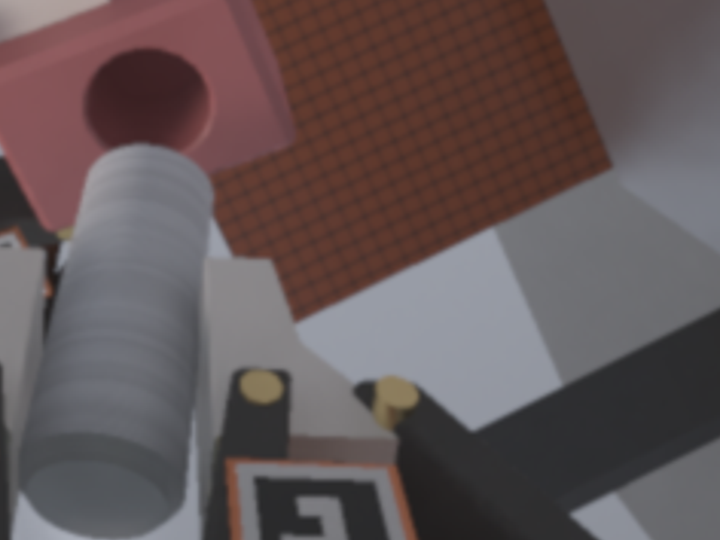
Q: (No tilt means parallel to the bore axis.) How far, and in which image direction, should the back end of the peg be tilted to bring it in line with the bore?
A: 6.2° to the right
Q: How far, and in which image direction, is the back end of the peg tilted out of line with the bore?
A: 6.2° to the left
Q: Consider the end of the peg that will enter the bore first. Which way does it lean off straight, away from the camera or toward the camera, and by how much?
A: Toward the camera, 12.2°
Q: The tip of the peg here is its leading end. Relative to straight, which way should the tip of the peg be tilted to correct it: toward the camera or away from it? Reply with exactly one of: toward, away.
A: away
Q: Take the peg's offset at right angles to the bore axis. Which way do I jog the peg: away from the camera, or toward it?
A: toward
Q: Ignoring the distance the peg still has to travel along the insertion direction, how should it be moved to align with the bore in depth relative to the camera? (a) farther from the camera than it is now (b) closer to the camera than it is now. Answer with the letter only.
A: b
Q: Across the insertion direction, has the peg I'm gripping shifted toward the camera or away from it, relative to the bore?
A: It has shifted away from the camera.
